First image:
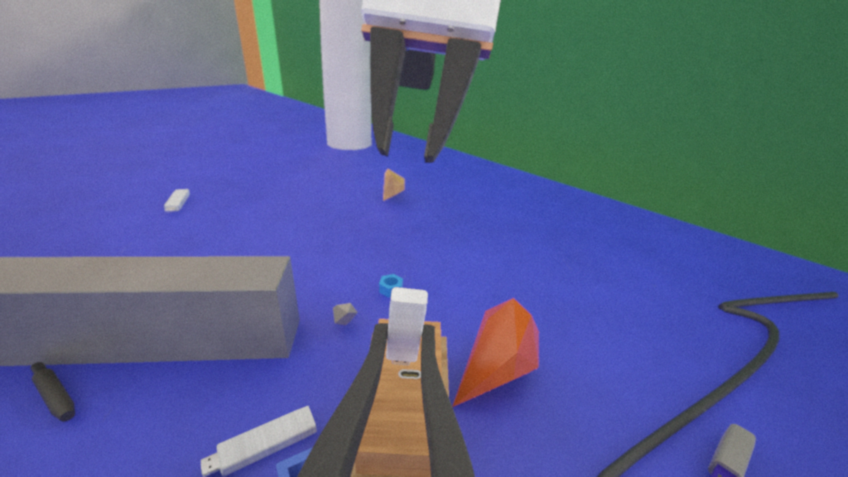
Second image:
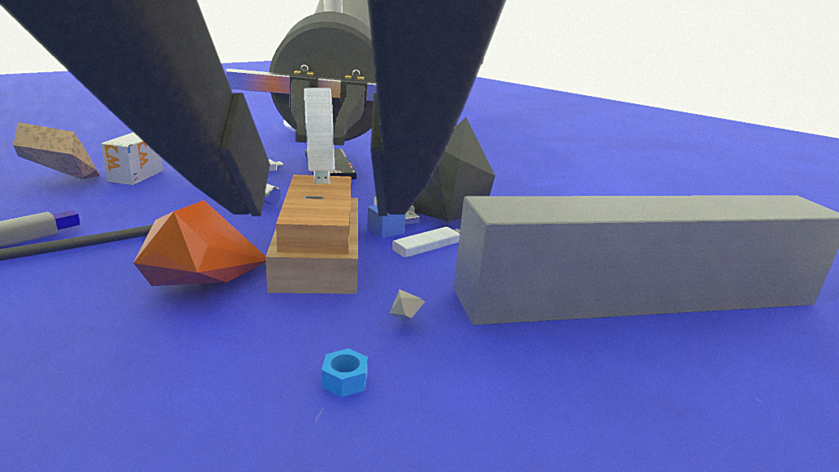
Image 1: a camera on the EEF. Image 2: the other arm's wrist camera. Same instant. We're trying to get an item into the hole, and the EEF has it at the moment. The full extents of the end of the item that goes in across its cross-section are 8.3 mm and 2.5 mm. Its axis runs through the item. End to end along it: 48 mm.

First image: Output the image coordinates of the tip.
[400, 362]

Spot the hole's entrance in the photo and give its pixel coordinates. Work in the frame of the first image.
[410, 374]

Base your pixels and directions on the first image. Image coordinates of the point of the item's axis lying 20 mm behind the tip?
[403, 338]

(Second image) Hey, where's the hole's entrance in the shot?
[314, 197]

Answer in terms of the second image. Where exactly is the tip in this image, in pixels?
[322, 183]

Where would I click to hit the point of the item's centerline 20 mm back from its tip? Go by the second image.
[320, 145]

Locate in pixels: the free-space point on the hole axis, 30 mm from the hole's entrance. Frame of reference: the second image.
[313, 141]

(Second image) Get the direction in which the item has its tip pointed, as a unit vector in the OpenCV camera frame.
[0.01, 0.98, 0.20]

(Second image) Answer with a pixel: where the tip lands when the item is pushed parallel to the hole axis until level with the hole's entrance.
[322, 197]

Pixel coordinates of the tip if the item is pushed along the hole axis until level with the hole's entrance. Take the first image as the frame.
[400, 374]

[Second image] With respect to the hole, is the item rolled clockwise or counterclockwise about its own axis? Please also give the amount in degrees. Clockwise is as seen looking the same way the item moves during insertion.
0°

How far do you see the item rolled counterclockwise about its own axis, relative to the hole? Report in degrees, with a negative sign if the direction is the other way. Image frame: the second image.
0

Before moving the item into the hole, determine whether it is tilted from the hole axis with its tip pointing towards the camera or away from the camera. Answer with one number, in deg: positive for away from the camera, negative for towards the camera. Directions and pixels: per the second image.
-13

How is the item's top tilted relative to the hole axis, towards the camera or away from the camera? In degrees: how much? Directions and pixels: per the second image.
13° away

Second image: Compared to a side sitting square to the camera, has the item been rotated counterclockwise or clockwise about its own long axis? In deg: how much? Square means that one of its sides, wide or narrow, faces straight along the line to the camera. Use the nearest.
Hard to tell from this view: somewhere between 25° clockwise and 4° counterclockwise. A closer look or another angle would help.

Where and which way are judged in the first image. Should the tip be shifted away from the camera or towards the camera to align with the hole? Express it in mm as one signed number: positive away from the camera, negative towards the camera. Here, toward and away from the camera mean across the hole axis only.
0.4
